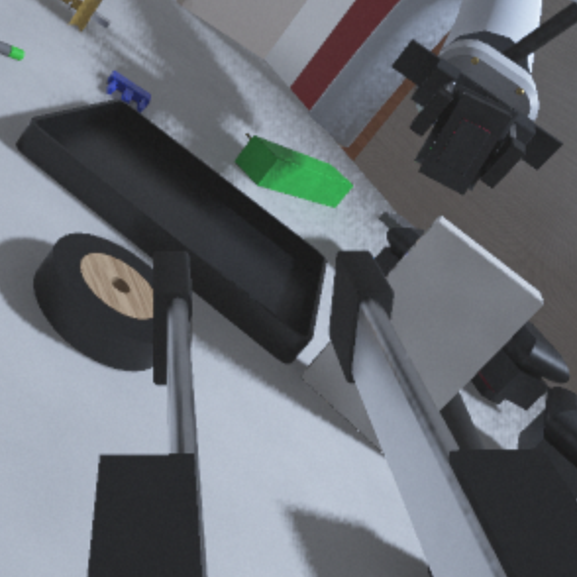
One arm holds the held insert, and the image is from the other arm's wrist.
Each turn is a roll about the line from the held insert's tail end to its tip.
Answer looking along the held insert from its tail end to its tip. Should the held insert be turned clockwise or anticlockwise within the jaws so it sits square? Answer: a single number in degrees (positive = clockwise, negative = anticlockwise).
-10
